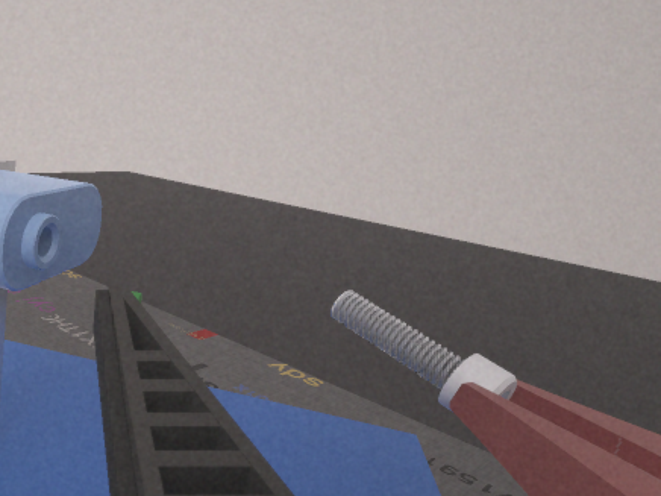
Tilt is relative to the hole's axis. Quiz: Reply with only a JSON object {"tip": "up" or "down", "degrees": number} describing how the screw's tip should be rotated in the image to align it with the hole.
{"tip": "down", "degrees": 21}
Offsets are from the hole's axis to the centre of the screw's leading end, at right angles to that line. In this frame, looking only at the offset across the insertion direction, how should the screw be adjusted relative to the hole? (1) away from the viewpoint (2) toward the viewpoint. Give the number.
2
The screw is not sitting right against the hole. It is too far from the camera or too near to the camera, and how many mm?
Too far from the camera, by 4.3 mm.
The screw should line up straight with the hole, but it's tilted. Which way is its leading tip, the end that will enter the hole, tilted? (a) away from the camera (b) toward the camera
a
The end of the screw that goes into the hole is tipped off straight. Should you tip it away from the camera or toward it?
toward
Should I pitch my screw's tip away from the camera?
No.
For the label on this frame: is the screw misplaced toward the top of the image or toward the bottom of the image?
Top
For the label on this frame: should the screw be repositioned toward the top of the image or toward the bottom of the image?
Bottom
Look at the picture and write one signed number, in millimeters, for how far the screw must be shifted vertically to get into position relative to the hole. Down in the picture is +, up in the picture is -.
+0.8 mm
